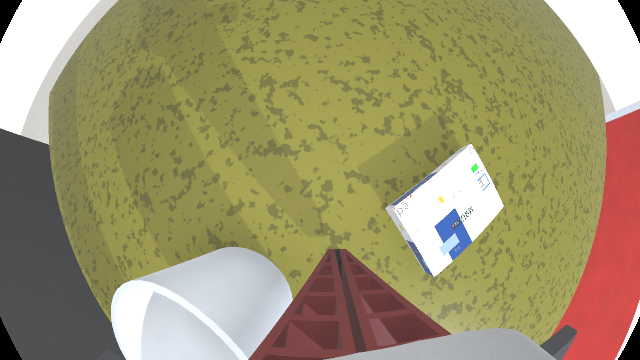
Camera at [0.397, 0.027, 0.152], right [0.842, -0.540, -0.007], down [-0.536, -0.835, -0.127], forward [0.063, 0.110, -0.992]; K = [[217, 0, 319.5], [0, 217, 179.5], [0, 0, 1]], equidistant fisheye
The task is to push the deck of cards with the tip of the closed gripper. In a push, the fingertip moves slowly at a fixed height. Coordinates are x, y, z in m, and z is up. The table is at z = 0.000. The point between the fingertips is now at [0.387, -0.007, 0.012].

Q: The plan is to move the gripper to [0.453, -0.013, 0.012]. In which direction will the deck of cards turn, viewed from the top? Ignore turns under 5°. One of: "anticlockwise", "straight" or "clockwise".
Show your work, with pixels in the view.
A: The push goes from [336, 258] to [421, 209].
In the view, it goes mostly right.
The center of mass is at [451, 207].
The push's line passes above the center of mass.
Pushing right, above the center of mass, turns it clockwise.
Answer: clockwise
